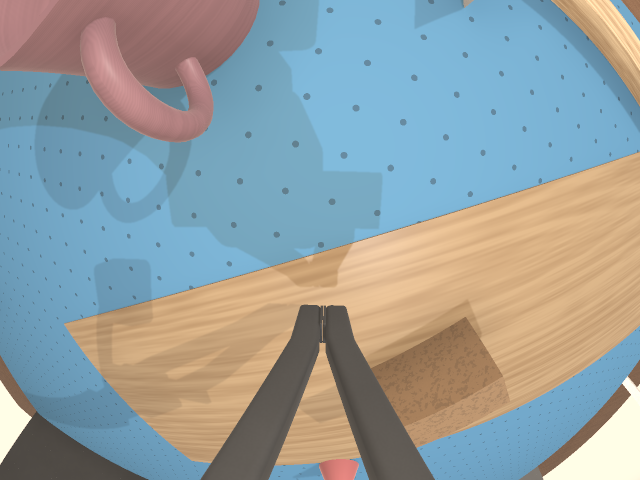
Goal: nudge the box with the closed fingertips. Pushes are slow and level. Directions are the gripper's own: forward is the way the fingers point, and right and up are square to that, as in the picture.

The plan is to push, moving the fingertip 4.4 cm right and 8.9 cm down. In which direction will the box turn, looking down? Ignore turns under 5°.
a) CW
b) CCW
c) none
b

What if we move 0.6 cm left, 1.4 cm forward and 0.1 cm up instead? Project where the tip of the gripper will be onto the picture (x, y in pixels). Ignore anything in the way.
(311, 297)

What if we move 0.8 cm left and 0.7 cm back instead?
(306, 322)

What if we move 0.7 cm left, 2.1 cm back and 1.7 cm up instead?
(304, 311)

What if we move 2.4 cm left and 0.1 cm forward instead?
(273, 312)

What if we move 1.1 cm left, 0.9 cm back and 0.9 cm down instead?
(299, 340)

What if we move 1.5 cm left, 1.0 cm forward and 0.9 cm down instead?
(293, 317)

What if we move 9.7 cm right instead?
(498, 307)
